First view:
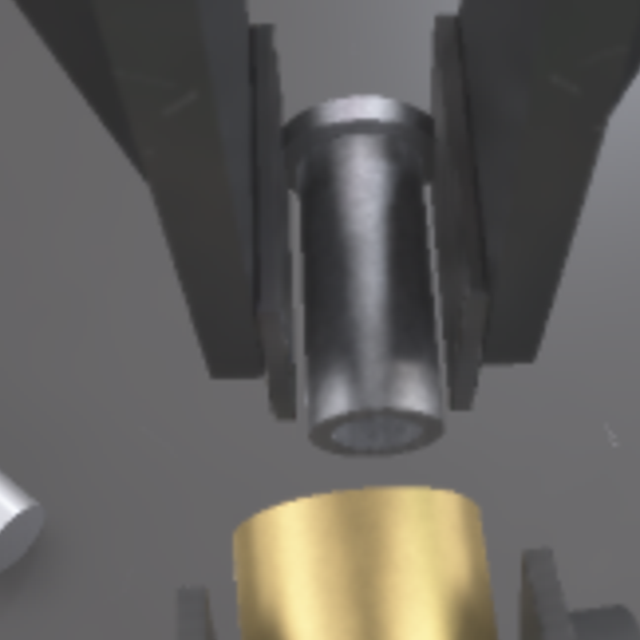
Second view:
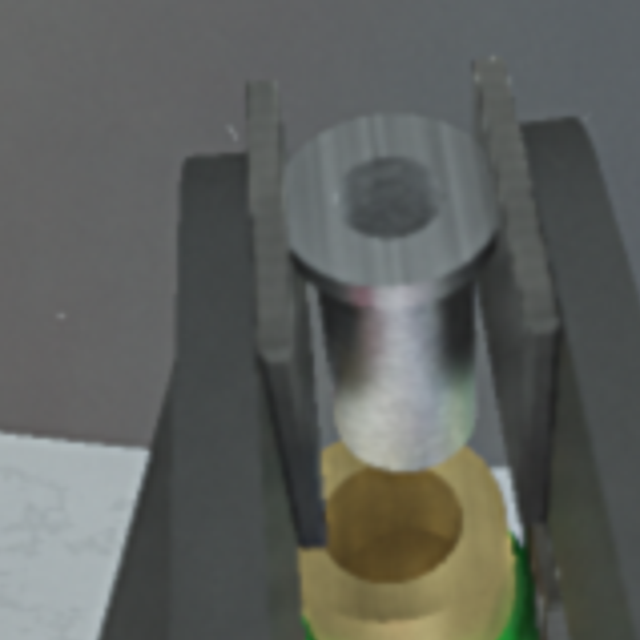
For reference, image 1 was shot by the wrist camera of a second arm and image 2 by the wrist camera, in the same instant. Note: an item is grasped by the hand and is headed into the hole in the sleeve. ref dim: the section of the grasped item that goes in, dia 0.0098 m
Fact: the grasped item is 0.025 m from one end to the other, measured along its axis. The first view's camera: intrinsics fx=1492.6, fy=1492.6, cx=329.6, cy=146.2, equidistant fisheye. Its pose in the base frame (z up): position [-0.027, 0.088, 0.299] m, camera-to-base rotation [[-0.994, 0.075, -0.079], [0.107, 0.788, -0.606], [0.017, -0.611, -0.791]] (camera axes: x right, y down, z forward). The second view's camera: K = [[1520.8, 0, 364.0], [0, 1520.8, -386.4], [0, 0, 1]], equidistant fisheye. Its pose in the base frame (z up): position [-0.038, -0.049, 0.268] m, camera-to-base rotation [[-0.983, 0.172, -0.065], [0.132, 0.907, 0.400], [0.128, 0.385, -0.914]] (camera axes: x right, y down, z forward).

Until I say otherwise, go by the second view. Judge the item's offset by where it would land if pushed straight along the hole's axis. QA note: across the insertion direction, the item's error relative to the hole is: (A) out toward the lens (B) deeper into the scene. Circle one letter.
B
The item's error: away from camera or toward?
Away from the camera.
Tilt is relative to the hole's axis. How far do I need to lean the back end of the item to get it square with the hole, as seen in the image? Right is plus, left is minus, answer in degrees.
-4°
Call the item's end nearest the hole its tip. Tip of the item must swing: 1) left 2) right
2
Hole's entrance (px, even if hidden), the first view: (356, 529)
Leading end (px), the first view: (376, 433)
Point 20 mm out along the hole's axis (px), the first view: (325, 267)
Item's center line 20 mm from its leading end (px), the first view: (361, 194)
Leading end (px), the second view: (406, 411)
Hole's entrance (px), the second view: (391, 522)
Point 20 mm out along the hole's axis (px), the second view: (356, 384)
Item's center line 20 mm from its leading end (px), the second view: (392, 244)
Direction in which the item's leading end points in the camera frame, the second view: [0.06, 0.87, 0.48]
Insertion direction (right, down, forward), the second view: [0.12, 0.87, 0.48]
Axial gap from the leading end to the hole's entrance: 8.4 mm
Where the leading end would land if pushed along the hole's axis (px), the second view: (417, 466)
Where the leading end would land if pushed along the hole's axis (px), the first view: (390, 544)
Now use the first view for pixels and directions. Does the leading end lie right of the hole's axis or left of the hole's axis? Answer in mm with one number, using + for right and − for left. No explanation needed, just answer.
+2.2
